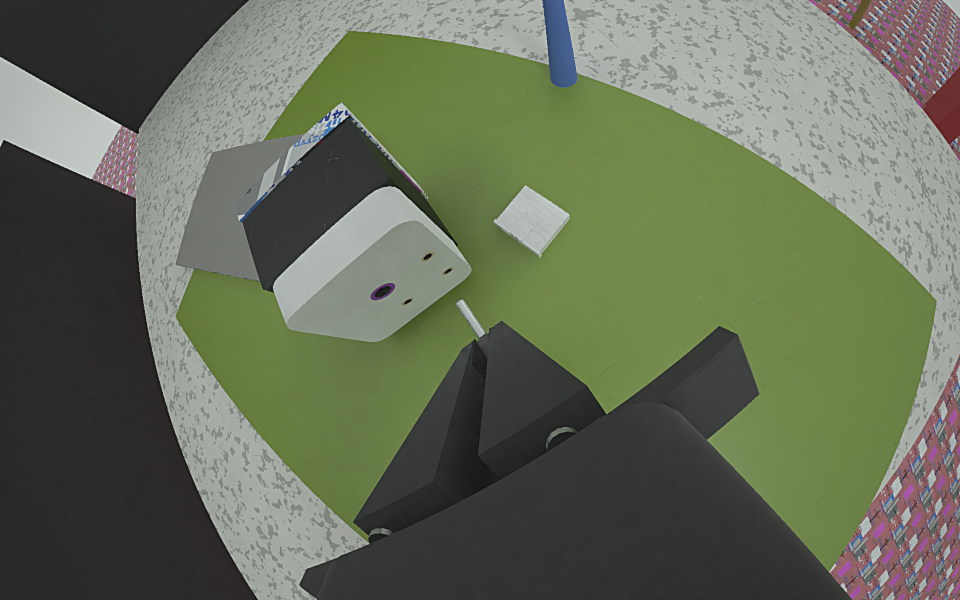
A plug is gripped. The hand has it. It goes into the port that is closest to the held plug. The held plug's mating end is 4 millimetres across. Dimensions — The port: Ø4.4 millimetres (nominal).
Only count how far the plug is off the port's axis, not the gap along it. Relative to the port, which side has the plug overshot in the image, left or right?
Right

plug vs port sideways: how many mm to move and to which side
0.8 mm, left

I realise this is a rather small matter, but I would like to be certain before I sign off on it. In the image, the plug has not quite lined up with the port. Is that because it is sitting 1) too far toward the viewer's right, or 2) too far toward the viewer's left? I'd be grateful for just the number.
1

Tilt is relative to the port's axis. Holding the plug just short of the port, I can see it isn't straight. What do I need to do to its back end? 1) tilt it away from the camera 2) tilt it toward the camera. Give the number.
2

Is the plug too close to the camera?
Yes.

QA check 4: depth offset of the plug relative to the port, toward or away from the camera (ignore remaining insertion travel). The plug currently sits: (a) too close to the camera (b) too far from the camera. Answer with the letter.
a

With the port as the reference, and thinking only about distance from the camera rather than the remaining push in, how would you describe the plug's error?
Closer to the camera than the target
